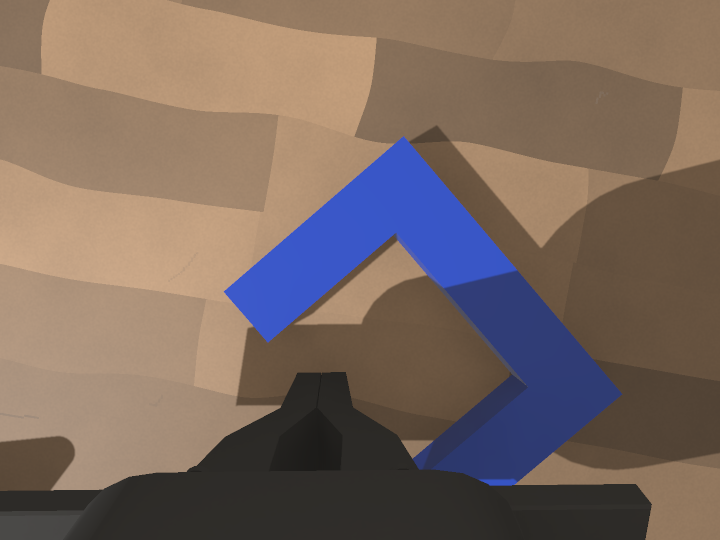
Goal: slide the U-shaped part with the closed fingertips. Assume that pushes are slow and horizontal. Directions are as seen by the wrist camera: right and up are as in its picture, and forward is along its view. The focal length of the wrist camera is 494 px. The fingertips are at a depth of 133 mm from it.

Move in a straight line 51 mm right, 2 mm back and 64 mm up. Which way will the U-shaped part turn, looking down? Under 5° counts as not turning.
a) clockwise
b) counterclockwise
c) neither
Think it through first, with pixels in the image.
The push goes from (322, 405) to (513, 167).
In the image, it goes mostly up.
The center of mass is at (439, 322).
The push's line passes left of the center of mass.
Pushing up, left of the center of mass, turns it clockwise.
Answer: a
